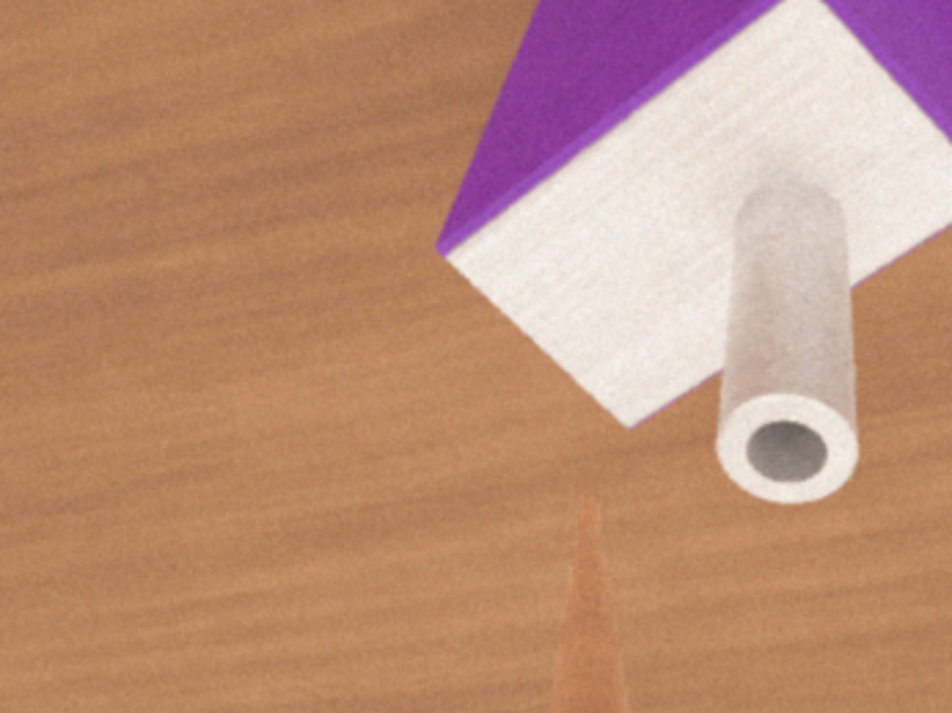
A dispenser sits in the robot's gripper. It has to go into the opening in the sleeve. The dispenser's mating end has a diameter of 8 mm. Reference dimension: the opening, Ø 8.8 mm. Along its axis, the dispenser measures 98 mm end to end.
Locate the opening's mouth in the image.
(786, 452)
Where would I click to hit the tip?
(588, 494)
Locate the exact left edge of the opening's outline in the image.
(745, 446)
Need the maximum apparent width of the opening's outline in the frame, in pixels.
83 px
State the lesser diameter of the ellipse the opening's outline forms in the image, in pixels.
63 px
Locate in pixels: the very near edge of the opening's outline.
(791, 420)
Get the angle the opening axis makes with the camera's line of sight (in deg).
42 degrees
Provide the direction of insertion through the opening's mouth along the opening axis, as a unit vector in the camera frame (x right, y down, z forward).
[0.14, -0.44, 0.89]
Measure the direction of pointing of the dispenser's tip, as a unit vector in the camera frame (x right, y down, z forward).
[0.00, -0.24, 0.97]
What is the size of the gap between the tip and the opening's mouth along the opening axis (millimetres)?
1.7 mm
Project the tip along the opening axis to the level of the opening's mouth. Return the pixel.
(590, 483)
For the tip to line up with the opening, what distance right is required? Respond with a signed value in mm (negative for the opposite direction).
20.8
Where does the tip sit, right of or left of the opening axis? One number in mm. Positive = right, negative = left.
-20.8
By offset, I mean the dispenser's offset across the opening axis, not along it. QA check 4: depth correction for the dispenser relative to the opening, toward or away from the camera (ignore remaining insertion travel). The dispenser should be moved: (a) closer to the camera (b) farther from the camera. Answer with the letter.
a
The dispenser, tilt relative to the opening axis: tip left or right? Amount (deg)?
Left, 7 degrees
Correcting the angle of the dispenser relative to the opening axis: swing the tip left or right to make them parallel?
Right
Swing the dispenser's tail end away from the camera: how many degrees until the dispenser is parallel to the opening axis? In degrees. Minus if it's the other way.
13
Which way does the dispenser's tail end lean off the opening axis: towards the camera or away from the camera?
Towards
